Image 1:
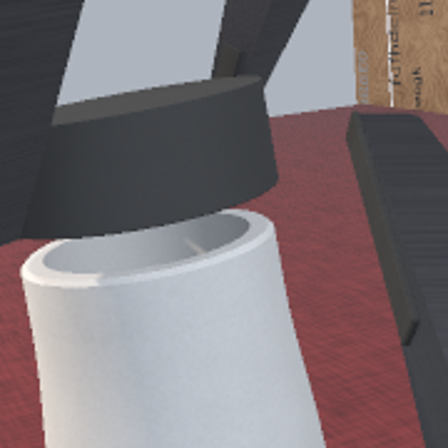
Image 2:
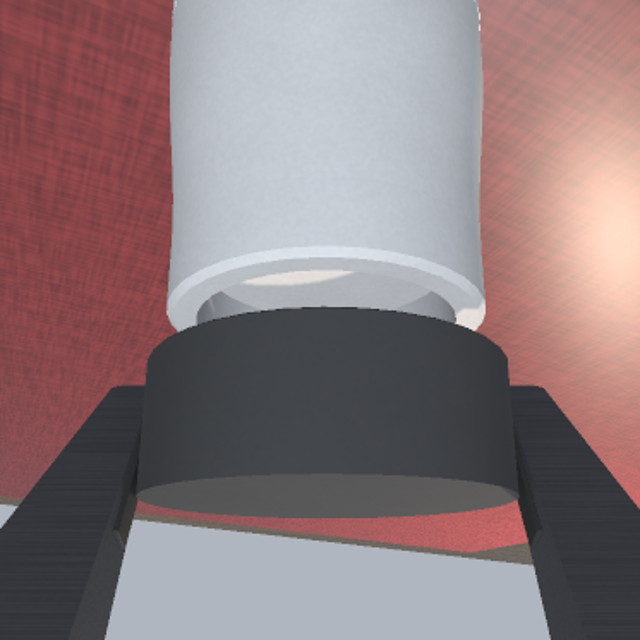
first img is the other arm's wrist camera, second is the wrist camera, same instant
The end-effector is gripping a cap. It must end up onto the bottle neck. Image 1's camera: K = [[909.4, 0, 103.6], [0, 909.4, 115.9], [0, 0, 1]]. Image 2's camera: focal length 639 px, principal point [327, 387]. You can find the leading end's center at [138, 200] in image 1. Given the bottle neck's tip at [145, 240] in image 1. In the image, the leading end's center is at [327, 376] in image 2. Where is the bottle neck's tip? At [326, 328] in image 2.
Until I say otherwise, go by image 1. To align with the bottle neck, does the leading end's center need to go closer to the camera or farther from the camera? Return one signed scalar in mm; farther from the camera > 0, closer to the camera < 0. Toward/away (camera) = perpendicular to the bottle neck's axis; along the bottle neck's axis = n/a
0.4
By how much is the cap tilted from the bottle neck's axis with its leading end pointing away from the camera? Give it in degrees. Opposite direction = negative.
0
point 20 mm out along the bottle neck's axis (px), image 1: [127, 141]
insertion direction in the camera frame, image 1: [0.18, 0.98, 0.09]
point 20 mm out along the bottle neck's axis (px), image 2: [326, 450]
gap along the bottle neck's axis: 8.2 mm
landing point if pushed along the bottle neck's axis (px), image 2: [327, 328]
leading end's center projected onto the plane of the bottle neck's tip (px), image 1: [146, 240]
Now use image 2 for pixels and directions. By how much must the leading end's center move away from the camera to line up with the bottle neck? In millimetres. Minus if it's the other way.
0.3
